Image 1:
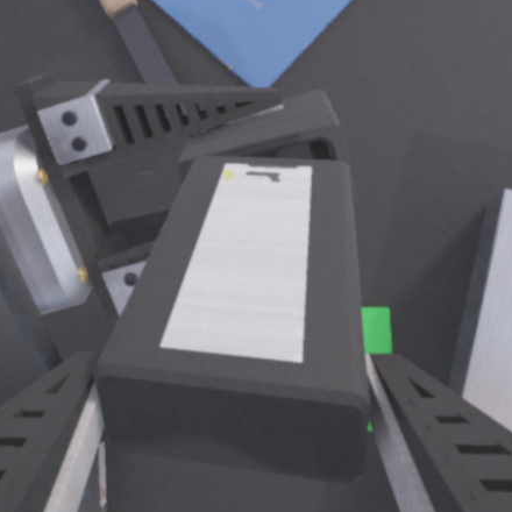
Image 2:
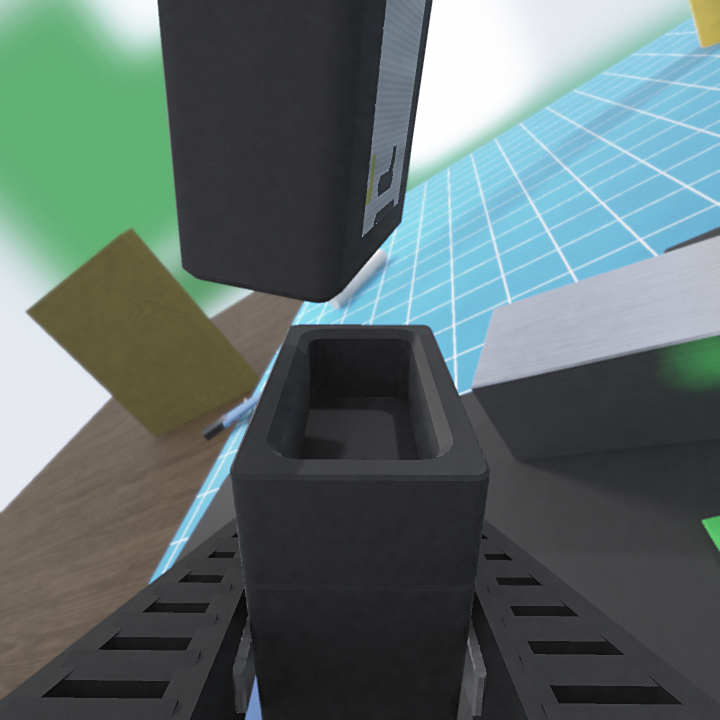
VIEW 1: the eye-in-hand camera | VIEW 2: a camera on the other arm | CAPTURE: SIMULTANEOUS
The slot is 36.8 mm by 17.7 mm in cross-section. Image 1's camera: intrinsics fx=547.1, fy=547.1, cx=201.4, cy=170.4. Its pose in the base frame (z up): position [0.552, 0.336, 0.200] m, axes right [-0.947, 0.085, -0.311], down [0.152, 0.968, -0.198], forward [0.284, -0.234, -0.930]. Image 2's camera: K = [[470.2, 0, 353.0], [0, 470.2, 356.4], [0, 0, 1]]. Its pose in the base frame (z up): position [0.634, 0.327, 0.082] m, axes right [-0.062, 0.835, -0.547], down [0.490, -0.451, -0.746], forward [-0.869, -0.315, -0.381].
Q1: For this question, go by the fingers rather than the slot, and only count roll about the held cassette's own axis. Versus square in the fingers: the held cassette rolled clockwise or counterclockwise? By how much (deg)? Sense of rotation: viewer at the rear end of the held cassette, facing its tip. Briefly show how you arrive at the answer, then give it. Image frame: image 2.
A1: Across its tip, its midline runs from (260, 236) to (369, 256)
Square in the fingers, that would run from (261, 236) to (369, 256)
So it's rolled about 1° counterclockwise
=> counterclockwise, 1°
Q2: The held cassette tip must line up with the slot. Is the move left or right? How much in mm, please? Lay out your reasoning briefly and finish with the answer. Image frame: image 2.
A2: Tip at (313, 246), slot at (359, 376)
Gap along the axis ≈ 17.6 mm
Pushed straight in, it lands at (318, 369)
Its miss has a component of 41.2 px left
Scale that way ≈ 7.03 px/mm
Offset = 41.2 / 7.03 = 5.9 mm
=> right, 5.9 mm
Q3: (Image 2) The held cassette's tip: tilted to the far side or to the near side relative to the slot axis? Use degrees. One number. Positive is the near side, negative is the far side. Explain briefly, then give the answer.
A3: If it were straight, the held cassette would be seen about 80° from end-on
It's seen about 73° from end-on
Its rear end leans 80 - 73 = 7° to the near side, so its tip points to the far side
=> -7
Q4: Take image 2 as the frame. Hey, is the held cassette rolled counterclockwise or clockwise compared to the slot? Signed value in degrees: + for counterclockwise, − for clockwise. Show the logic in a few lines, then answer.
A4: Across its tip, its midline runs from (260, 236) to (369, 256)
Matched to the slot, that would run from (256, 240) to (371, 251)
So it's rolled about 15° clockwise
=> -15
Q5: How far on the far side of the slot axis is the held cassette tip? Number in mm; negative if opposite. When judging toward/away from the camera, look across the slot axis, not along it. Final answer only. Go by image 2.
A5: 2.4
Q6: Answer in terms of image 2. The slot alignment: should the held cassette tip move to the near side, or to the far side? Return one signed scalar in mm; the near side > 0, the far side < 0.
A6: 2.4
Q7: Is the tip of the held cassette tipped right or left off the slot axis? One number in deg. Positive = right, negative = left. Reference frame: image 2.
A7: -5
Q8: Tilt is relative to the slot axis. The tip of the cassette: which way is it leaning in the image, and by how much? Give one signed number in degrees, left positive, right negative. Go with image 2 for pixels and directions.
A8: 5°
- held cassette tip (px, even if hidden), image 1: (269, 188)
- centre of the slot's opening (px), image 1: (267, 186)
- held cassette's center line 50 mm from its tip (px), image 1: (242, 338)
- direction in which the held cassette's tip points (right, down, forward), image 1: [0.20, -0.45, 0.87]
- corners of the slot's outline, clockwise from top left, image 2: (309, 331), (410, 331), (444, 452), (274, 451)
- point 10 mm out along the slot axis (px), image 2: (359, 307)
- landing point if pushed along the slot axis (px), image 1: (269, 164)
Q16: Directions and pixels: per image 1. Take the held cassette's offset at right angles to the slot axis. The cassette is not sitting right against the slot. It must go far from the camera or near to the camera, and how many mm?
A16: Far from the camera, by 6.3 mm.
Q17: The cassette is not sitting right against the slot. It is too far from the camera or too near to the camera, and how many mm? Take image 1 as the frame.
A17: Too near to the camera, by 6.3 mm.
